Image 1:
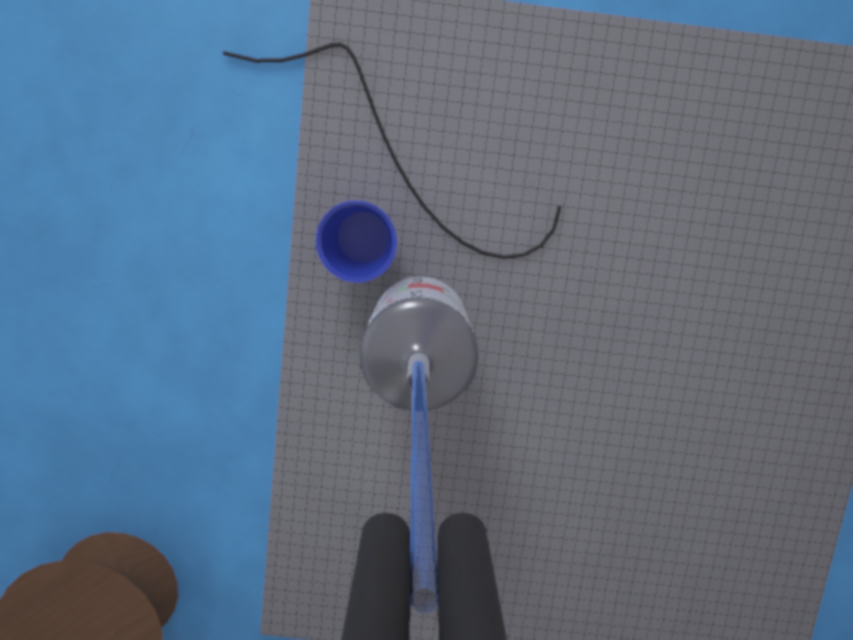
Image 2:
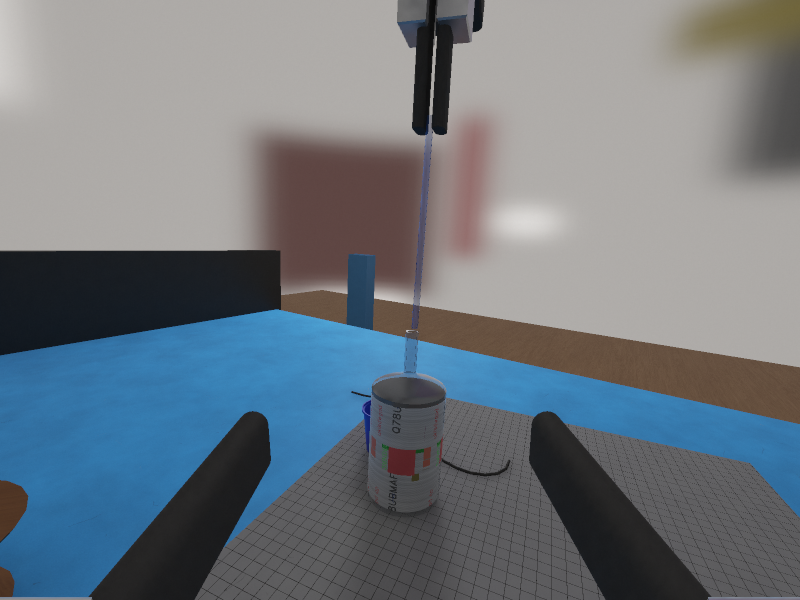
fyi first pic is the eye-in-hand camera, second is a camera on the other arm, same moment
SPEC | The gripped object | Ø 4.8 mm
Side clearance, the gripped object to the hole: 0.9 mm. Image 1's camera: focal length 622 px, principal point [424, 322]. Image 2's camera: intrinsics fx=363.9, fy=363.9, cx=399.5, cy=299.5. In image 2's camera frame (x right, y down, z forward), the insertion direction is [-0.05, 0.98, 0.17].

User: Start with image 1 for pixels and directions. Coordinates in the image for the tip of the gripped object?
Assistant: [418, 366]
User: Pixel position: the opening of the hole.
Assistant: [418, 382]
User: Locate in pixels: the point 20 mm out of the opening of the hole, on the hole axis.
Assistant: [417, 398]
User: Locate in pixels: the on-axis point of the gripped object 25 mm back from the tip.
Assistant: [418, 384]
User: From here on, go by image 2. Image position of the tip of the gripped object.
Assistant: [414, 328]
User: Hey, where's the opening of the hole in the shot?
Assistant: [412, 331]
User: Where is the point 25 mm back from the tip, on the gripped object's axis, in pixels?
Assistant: [417, 295]
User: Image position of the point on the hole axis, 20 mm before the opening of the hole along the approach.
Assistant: [413, 304]
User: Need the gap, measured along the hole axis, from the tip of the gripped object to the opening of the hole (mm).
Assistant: 1
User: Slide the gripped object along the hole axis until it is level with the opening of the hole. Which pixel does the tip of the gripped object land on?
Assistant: [414, 329]
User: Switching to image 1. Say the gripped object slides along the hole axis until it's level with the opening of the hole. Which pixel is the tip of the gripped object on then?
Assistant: [418, 365]
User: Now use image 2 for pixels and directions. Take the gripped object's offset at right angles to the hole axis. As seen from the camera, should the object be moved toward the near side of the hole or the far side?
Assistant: near
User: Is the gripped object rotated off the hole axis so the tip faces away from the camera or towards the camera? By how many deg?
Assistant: 0.2 degrees away
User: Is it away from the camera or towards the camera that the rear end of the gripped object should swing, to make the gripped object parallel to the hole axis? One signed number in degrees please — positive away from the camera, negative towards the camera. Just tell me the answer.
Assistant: +0.2
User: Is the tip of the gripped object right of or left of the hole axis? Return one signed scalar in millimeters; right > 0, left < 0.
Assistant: +2
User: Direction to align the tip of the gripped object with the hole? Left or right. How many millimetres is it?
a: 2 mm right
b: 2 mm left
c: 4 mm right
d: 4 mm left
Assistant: b
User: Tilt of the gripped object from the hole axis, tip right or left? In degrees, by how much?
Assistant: 0.9 degrees left
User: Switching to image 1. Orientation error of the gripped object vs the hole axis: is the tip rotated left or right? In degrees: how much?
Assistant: 0.9 degrees left
